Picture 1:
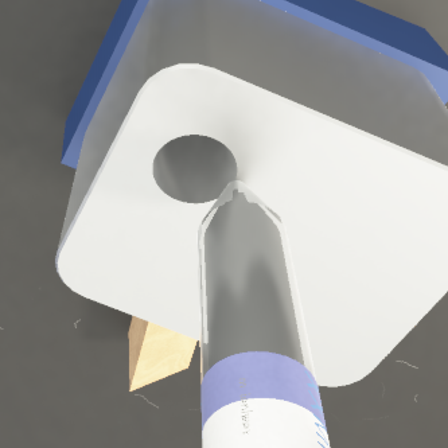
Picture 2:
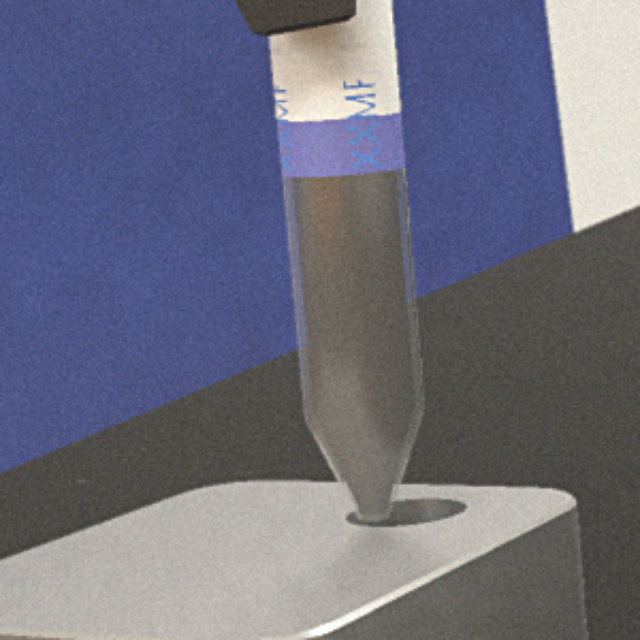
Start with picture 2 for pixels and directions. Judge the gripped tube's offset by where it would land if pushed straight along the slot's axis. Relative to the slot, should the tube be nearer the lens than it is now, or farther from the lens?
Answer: Farther
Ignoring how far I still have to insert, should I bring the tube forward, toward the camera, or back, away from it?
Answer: I should bring it back.
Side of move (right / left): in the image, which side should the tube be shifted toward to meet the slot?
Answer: Right
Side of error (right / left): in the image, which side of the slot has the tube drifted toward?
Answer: Left
